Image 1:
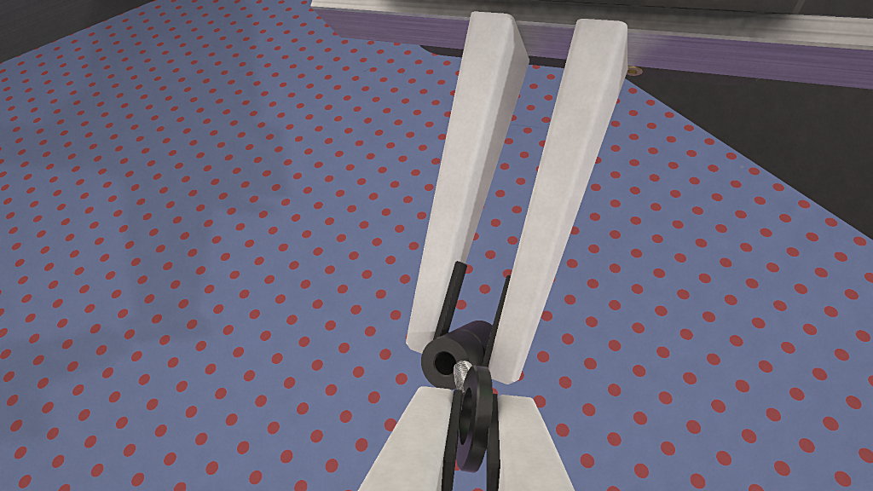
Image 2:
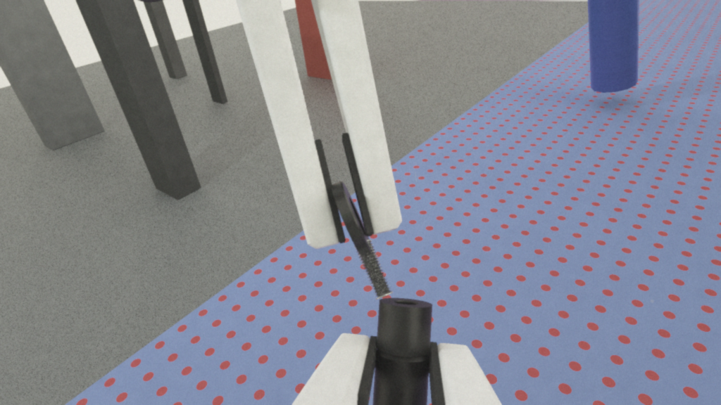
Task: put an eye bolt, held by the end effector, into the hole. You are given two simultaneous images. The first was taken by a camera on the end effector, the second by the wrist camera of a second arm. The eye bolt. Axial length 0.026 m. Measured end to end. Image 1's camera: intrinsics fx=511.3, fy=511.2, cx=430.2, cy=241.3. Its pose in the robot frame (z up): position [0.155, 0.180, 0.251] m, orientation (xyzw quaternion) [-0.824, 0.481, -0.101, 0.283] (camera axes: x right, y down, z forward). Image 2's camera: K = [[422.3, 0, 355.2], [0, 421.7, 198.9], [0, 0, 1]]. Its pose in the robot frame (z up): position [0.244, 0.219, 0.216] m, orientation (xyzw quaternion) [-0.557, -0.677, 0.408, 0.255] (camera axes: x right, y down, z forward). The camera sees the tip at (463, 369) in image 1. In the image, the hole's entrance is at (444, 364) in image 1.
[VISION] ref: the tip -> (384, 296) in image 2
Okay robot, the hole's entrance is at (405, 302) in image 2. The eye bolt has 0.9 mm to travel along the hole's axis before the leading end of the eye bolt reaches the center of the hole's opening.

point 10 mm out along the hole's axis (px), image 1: (424, 376)
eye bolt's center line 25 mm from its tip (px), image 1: (478, 444)
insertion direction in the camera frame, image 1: [0.40, -0.01, 0.92]
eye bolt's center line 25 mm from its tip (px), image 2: (339, 186)
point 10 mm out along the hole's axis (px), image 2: (408, 252)
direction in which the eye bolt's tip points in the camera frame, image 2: [0.38, 0.90, -0.22]
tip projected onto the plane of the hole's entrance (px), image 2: (384, 300)
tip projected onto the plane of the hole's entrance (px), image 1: (464, 368)
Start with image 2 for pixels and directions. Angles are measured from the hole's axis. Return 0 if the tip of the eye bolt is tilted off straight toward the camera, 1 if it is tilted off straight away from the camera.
0
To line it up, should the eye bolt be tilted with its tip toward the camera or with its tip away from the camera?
Tilt it 7° with its tip away from the camera.
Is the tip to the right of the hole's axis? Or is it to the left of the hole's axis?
left
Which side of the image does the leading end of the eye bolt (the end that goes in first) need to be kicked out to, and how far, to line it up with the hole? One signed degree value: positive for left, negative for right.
27°
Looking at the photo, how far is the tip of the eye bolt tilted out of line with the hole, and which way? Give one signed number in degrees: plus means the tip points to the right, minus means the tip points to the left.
27°
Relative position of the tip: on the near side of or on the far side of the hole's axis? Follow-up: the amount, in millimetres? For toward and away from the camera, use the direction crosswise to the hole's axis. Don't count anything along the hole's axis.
near side, 1 mm
